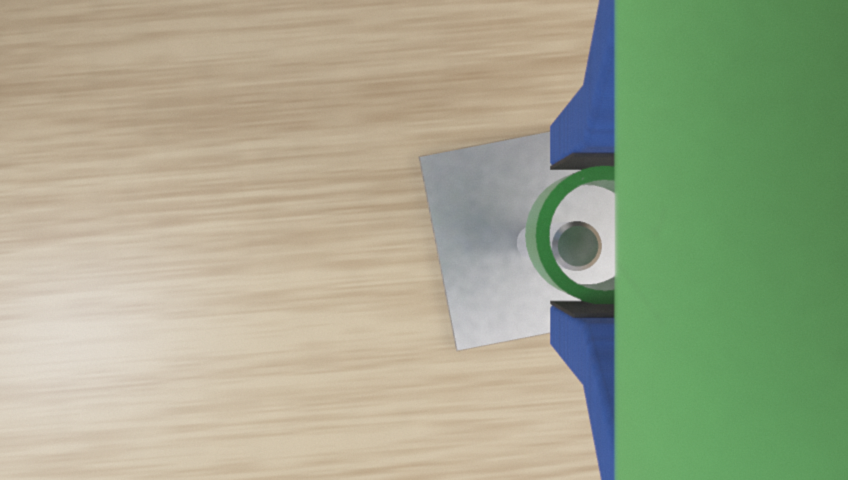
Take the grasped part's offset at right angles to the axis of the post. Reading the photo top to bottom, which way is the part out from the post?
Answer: Toward the top
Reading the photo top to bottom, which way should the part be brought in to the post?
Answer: Toward the bottom
